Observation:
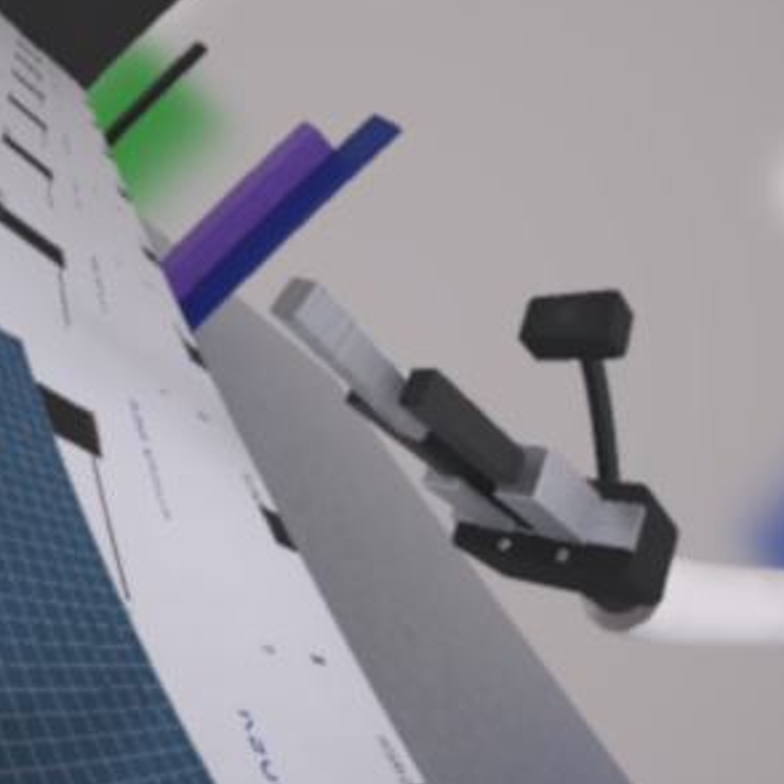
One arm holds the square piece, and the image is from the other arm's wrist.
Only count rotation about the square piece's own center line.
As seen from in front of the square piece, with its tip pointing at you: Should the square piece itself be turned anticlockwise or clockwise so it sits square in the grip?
anticlockwise
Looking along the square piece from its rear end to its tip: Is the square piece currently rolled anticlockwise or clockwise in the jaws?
anticlockwise
